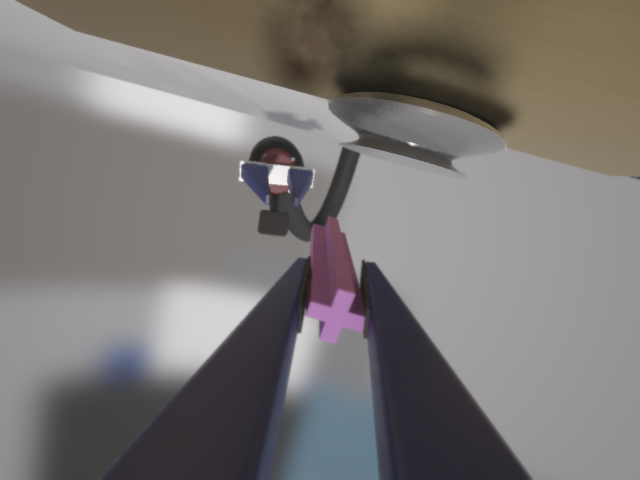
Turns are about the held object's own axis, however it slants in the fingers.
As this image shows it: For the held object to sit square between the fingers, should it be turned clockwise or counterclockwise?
counterclockwise
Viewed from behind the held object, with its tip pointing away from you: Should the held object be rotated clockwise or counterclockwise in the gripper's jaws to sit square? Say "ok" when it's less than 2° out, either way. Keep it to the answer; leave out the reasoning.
counterclockwise
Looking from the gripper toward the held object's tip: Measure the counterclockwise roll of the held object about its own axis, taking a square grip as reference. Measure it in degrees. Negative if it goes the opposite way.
-16
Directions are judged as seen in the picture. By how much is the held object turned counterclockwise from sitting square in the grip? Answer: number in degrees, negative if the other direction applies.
-16
